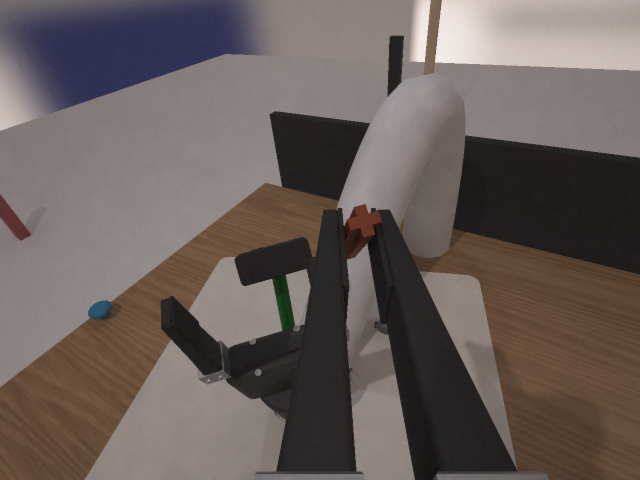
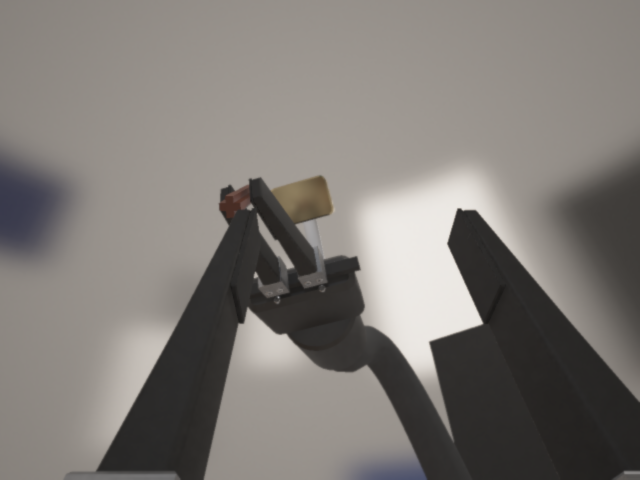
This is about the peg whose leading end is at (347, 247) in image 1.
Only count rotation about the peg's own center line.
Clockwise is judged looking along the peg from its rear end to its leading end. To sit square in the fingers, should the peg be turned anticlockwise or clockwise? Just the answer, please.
clockwise
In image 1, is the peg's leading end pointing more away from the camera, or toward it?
away
